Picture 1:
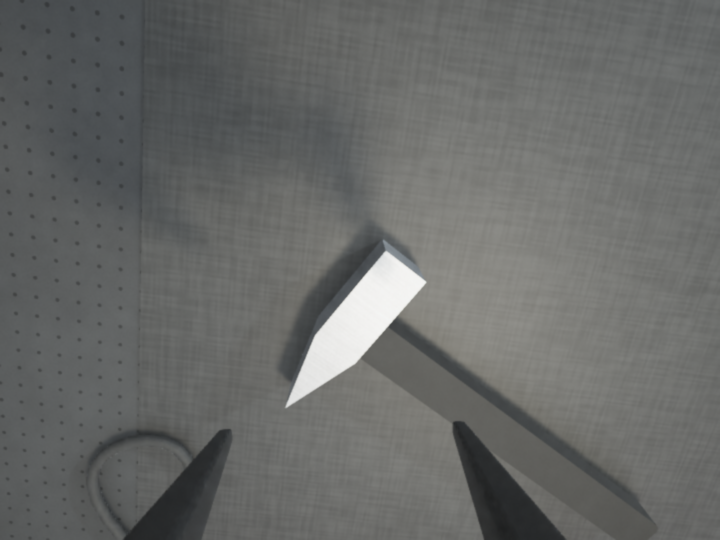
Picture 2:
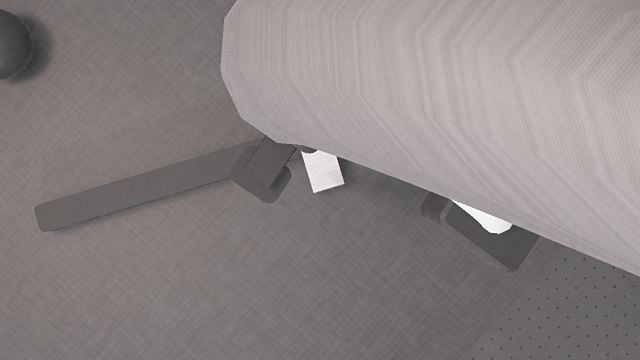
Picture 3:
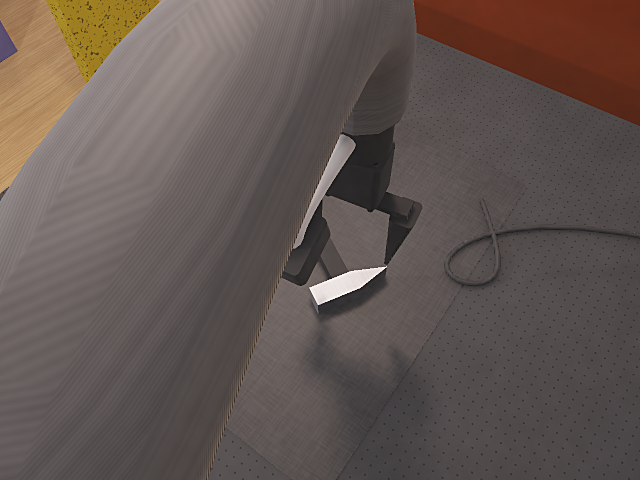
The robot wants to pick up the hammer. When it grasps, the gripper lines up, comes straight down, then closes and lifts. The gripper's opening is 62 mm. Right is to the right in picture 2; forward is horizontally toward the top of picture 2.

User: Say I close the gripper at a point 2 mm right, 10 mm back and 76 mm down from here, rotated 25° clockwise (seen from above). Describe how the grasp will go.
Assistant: It's held firmly, and lifts cleanly.
